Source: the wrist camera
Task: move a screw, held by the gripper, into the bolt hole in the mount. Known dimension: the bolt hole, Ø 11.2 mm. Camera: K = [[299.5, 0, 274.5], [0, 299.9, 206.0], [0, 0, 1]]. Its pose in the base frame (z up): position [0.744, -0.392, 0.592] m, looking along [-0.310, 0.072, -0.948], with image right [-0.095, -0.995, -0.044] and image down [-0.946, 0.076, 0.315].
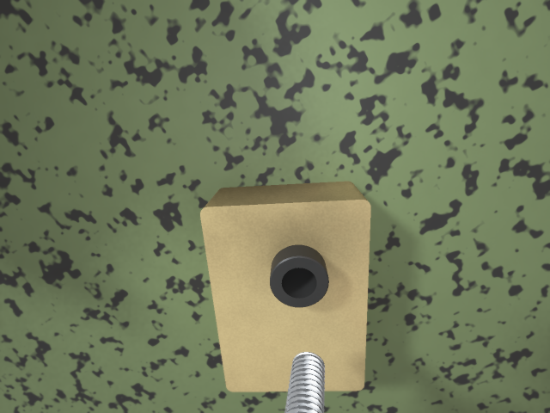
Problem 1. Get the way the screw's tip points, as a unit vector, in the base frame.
[-0.01, -0.13, -0.99]
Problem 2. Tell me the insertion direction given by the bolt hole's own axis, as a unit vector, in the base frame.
[0.00, 0.00, -1.00]
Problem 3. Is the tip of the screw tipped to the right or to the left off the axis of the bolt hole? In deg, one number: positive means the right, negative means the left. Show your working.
Tip at (308, 363)
10 mm back along its center line: (306, 393)
If it were straight, that would be at (310, 394)
The difference has a component of 4.8 px to the left
At about 3.72 px/mm, that's 4.8 / 3.72 = 1.3 mm
Its rear end leans asin(1.3 / 10) = 7° that way, so its tip points to the right
Answer: 7
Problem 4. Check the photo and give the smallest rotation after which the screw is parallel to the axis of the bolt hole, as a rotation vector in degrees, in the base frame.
[7, -1, 0]
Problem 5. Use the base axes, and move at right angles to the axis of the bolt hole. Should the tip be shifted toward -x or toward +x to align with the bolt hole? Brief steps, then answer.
Move to the right ≈ -1.2 mm, along [-0.01, -1.00, 0.00]
Move further from the camera ≈ -20.5 mm, along [-1.00, 0.01, 0.00]
x: -1.2 × -0.01 + -20.5 × -1.0 = 20.5 mm
Answer: +x
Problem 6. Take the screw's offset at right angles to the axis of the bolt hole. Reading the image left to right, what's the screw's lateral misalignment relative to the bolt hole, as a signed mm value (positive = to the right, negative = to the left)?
+1.2 mm
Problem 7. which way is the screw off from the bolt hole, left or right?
right
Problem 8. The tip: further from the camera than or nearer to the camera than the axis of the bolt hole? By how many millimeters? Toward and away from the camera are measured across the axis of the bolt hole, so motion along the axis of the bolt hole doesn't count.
further, 20.5 mm
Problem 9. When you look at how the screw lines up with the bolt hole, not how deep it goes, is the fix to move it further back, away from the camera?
No
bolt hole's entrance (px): (299, 283)
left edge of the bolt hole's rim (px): (281, 284)
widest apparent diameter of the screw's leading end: 32 px
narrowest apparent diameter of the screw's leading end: 24 px
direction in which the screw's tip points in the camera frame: [0.17, -0.31, 0.93]
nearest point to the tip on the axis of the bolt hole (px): (300, 306)
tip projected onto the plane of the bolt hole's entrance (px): (306, 335)
